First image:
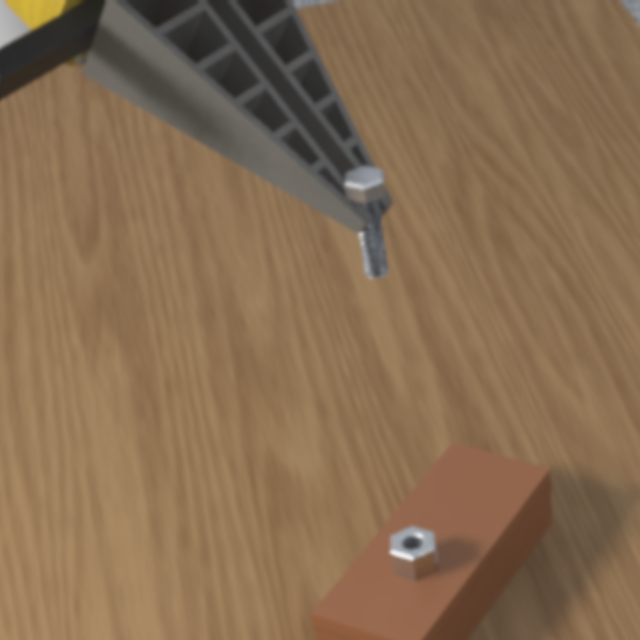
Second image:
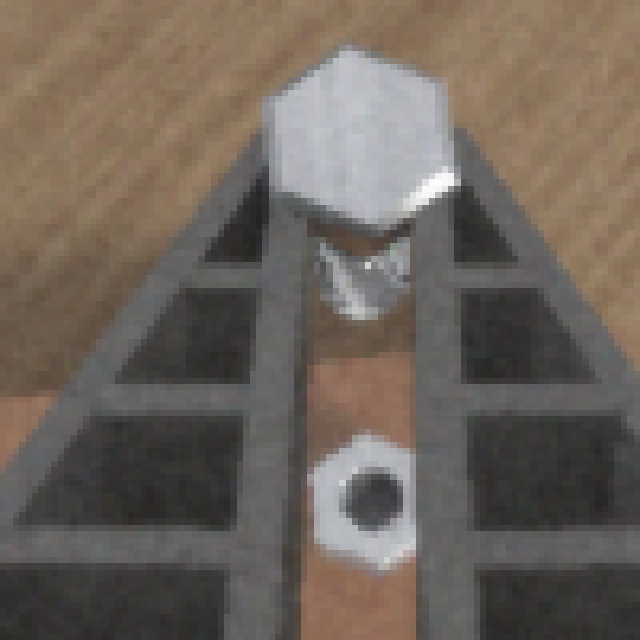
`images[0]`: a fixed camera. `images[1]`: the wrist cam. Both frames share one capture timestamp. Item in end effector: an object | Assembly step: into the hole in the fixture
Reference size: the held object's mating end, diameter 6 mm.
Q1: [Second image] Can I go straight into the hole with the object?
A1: Yes. It's lined up and straight, so slide it straight in.
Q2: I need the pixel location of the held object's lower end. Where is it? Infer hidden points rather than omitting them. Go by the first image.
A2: (376, 272)
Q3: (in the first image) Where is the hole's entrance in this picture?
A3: (412, 541)
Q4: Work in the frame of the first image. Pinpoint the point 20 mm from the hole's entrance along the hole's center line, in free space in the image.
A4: (405, 488)
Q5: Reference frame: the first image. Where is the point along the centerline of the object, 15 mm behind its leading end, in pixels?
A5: (369, 217)
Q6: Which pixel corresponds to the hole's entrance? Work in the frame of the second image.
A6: (371, 498)
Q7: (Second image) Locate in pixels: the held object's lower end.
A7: (363, 273)
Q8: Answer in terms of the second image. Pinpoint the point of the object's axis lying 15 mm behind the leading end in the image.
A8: (361, 201)
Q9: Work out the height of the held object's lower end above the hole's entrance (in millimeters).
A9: 88.7
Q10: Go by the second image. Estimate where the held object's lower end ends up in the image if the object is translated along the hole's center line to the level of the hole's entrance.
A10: (371, 498)
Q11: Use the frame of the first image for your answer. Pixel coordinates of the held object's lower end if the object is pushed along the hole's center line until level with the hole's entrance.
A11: (412, 541)
